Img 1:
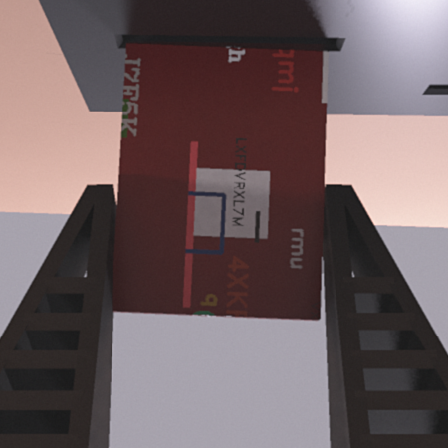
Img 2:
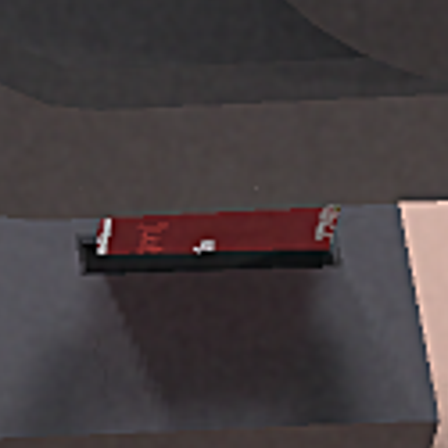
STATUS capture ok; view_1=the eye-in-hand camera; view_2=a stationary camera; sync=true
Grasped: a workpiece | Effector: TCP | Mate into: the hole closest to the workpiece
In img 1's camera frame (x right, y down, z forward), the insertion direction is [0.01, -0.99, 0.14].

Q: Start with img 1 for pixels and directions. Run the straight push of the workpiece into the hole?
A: Yes. It's lined up and straight, so guide it straight in.
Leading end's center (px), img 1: (227, 48)
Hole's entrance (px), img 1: (230, 43)
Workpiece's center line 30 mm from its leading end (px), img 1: (216, 298)
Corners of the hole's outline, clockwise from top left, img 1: (120, 36), (339, 39), (335, 49), (123, 46)
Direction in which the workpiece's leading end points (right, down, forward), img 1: [0.04, -0.99, 0.14]
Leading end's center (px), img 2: (212, 244)
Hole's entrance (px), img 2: (209, 250)
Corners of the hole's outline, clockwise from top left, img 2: (83, 240), (330, 231), (335, 261), (87, 270)
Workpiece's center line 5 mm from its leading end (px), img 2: (219, 215)
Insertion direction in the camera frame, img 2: [-0.07, 0.62, 0.78]
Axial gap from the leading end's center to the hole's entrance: 0.5 mm
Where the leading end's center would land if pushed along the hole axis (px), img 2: (211, 247)
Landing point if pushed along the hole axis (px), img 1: (227, 44)

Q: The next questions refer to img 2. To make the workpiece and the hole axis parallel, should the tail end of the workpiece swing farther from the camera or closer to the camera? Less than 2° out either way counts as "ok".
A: ok
